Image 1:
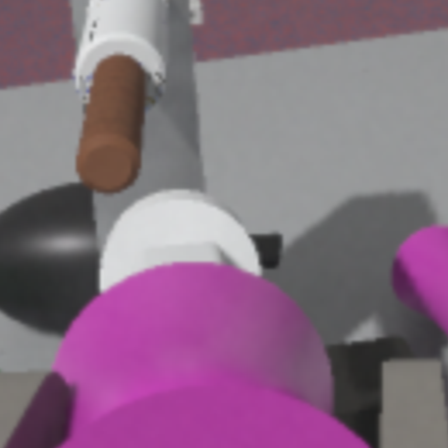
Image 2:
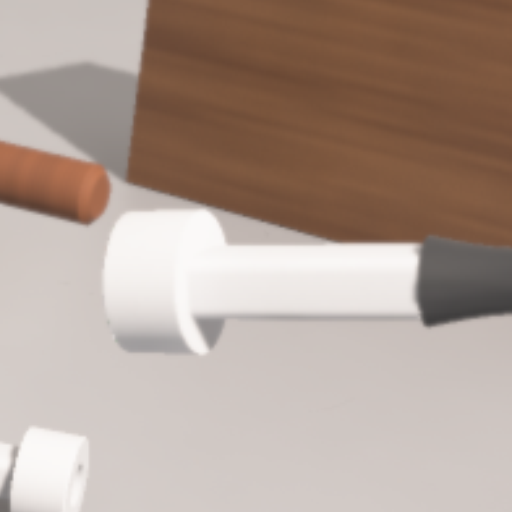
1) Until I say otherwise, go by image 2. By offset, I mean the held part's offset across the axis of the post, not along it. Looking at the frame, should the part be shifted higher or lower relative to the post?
Higher
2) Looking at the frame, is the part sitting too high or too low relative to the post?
Too low
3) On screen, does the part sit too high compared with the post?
No
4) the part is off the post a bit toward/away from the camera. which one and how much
away, 8.8 mm
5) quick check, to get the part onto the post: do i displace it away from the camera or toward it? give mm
toward the camera, 8.8 mm
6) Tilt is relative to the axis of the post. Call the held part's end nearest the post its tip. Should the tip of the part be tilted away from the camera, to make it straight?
No
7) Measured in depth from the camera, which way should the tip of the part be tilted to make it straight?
Toward the camera
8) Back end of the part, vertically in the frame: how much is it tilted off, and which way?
13°, up
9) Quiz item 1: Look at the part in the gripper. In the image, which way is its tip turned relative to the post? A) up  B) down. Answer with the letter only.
B
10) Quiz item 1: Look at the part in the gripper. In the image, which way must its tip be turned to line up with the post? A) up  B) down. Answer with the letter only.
A
